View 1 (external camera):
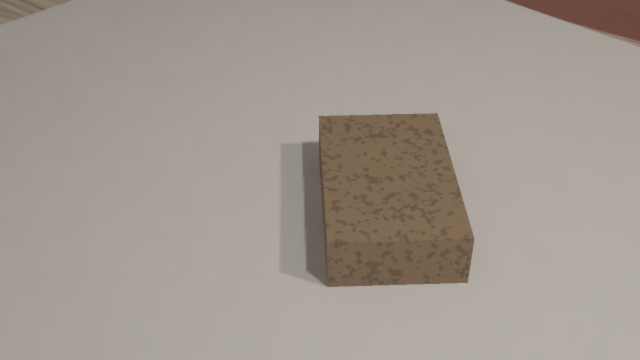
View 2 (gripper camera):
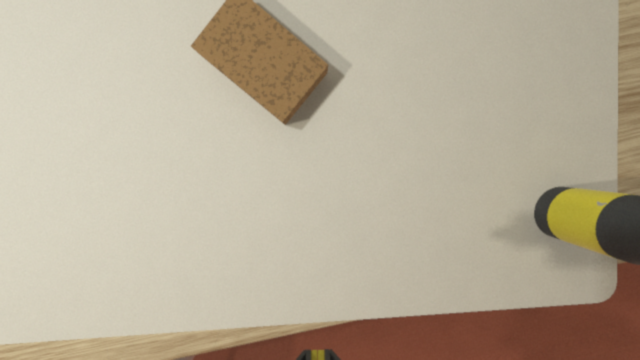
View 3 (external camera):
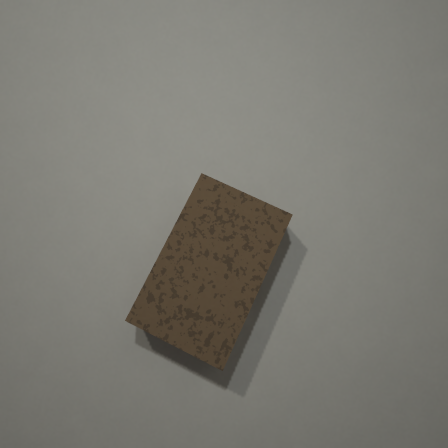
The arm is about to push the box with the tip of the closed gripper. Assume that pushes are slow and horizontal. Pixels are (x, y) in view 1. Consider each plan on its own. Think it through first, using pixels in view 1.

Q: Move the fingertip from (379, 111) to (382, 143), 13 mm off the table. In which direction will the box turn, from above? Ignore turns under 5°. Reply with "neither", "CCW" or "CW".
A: Center of mass: (387, 192)
The line of the push goes through the center of mass.
That leaves almost no lever to turn it.
Answer: neither

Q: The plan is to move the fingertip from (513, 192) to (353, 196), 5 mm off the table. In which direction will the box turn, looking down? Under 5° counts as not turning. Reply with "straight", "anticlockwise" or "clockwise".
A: Center of mass: (387, 192)
Looking along the push, its line passes 5 mm right of the center of mass.
Pushing on the right turns it counterclockwise.
Answer: anticlockwise

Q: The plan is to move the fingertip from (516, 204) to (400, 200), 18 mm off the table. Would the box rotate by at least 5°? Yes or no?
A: Center of mass: (387, 192)
Looking along the push, its line passes 14 mm left of the center of mass.
Pushing on the left turns it clockwise.
Answer: Yes

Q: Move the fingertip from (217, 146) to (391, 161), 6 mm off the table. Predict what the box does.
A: Center of mass: (387, 192)
Looking along the push, its line passes 30 mm left of the center of mass.
Pushing on the left turns it clockwise.
Answer: It slides, and turns clockwise by about 40° (seen from above).

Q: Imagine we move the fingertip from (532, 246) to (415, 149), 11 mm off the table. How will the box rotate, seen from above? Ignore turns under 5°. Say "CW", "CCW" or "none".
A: Center of mass: (387, 192)
Looking along the push, its line passes 29 mm right of the center of mass.
Pushing on the right turns it counterclockwise.
Answer: CCW

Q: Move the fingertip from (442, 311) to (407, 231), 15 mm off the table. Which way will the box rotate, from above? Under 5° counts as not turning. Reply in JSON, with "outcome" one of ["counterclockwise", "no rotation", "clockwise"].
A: Center of mass: (387, 192)
The line of the push goes through the center of mass.
That leaves almost no lever to turn it.
Answer: {"outcome": "no rotation"}
